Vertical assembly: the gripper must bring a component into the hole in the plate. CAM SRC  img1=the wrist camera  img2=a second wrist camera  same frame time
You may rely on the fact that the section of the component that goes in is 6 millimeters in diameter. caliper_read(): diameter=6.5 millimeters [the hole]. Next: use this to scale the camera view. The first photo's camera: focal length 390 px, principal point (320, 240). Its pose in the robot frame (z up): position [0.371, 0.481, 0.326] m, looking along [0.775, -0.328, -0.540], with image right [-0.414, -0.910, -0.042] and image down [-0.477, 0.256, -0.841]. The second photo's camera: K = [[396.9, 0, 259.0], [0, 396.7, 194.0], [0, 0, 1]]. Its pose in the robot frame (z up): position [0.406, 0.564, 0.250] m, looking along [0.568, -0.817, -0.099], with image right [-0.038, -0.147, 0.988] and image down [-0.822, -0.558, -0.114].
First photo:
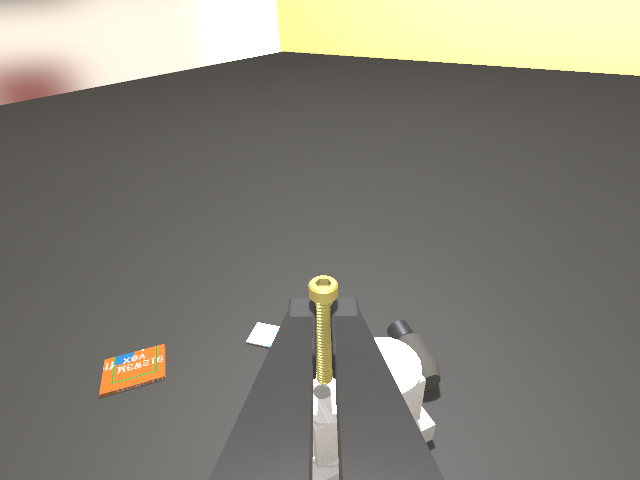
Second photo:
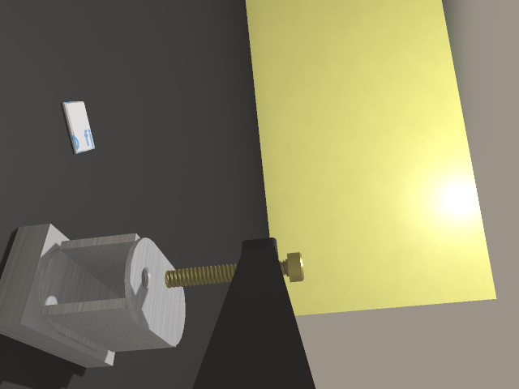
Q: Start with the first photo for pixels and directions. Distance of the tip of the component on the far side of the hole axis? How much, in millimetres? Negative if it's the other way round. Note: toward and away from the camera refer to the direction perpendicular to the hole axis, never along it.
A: 0
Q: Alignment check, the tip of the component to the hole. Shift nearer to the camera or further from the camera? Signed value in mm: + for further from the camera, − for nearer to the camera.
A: 0
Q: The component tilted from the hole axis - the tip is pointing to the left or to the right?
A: Left
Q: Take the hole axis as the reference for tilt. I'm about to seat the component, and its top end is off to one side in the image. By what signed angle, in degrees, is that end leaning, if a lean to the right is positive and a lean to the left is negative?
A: 2°
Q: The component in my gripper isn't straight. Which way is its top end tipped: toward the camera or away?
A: Away from the camera.
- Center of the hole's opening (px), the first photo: (322, 390)
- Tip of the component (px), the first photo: (324, 378)
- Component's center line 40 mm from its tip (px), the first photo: (323, 294)
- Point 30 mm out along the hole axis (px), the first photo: (318, 334)
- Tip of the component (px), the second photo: (167, 279)
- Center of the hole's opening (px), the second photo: (146, 278)
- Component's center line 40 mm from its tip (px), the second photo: (288, 267)
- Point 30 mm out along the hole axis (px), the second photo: (235, 269)
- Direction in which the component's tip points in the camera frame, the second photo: [-0.99, 0.11, 0.06]
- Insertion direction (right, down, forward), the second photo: [-0.99, 0.11, 0.10]
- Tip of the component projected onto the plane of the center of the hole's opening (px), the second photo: (147, 281)
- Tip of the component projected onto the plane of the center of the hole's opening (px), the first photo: (325, 390)
